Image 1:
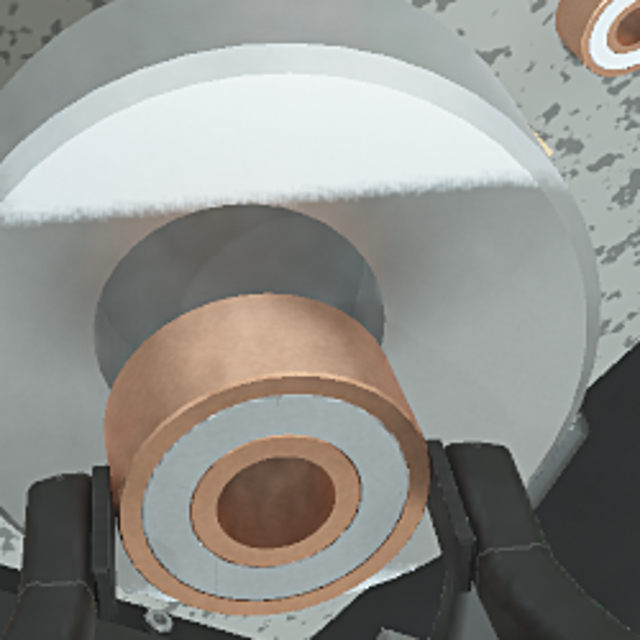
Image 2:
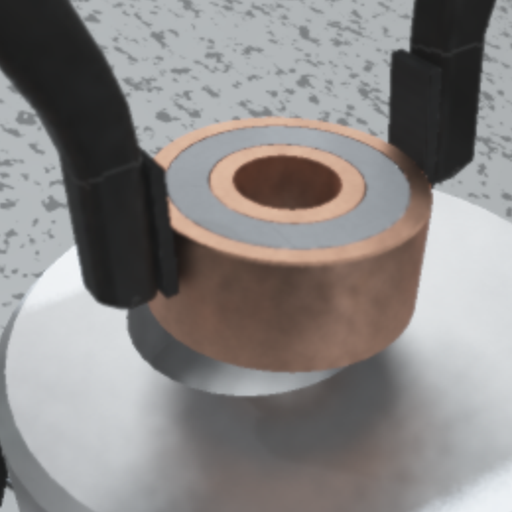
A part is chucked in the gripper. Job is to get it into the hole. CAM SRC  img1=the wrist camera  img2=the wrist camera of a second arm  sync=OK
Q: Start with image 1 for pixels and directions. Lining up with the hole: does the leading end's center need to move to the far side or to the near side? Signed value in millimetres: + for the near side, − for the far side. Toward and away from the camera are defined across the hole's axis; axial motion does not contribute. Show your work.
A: Image 1: leading end at (250, 418), hole at (239, 333)
Image 2: leading end at (279, 283), hole at (252, 307)
Let g be the gap along the axis, d the offset away from image 1's camera, and s the offset to the right in image 1
s ≈ -0.1 mm
In image 1 it looks 9.5 mm out along the axis: 0.55 g + 0.83 d = 9.5
In image 2 it looks 2.6 mm out along the axis: 0.78 g - 0.52 d + 0.35 s = 2.6
Solving: g = 7.6 mm, d = 6.4 mm
=> 6.4
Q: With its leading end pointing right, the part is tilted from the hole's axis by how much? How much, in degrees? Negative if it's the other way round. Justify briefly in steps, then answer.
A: Leading end at (250, 418)
10 mm back along its center line: (268, 477)
If it were straight, that would be at (259, 476)
The difference has a component of 9.0 px right
At about 9.63 px/mm, that's 9.0 / 9.63 = 0.9 mm
Its rear end leans asin(0.9 / 10) = 5° that way, so its leading end points left
=> -5
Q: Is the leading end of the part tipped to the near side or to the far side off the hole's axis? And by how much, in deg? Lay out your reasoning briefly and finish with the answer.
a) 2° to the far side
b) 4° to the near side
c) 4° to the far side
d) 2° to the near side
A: Leading end at (250, 418)
10 mm back along its center line: (268, 477)
If it were straight, that would be at (259, 476)
The difference has a component of 2.3 px to the far side
At about 7.43 px/mm, that's 2.3 / 7.43 = 0.3 mm
Its rear end leans asin(0.3 / 10) = 2° that way, so its leading end points to the near side
=> d
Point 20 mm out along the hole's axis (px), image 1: (255, 442)
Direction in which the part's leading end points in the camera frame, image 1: [-0.12, -0.57, 0.82]
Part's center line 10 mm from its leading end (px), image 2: (284, 213)
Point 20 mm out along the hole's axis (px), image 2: (244, 174)
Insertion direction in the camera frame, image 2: [0.08, 0.80, 0.60]
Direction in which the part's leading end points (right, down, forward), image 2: [-0.02, 0.82, 0.58]
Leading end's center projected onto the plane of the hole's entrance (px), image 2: (281, 332)
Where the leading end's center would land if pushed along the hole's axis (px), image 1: (244, 379)
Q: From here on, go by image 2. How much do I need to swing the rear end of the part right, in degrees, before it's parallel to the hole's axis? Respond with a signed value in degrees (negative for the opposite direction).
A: -5
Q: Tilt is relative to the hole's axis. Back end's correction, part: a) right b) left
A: b
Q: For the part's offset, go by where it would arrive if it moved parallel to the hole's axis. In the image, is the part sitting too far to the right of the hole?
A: Yes
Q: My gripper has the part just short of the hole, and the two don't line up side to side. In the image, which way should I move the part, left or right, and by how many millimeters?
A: Left, 3.5 mm
